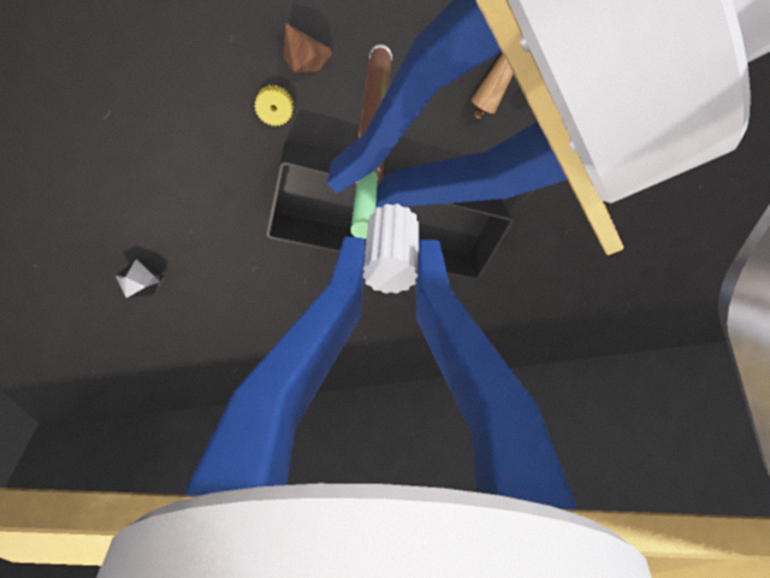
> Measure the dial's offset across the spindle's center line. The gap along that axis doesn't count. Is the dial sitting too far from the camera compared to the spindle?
No
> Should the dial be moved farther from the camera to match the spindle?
Yes
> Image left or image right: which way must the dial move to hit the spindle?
Image left
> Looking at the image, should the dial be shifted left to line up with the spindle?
Yes
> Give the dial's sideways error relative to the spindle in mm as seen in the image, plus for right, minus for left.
+9.1 mm
